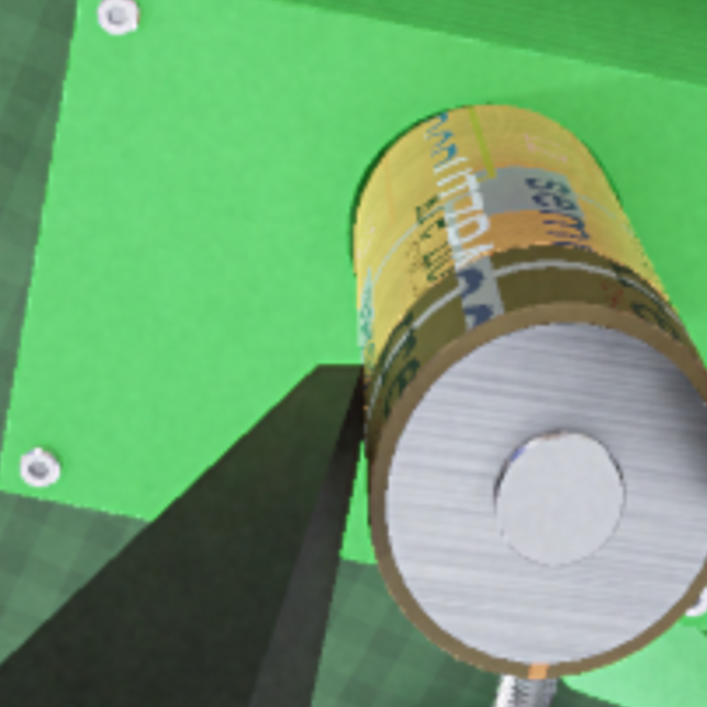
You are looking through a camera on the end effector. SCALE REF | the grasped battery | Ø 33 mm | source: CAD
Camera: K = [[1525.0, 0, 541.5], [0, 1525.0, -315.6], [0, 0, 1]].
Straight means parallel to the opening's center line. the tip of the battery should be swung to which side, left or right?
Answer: right

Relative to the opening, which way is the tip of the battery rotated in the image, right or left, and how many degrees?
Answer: Left, 8 degrees

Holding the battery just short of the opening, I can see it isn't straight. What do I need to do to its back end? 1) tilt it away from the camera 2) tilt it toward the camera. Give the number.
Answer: 1

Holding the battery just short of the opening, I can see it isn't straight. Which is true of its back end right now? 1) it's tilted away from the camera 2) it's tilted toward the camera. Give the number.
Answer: 2

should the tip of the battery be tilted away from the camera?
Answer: no

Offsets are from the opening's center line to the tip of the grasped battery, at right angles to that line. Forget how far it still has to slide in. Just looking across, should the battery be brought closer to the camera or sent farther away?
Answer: farther away
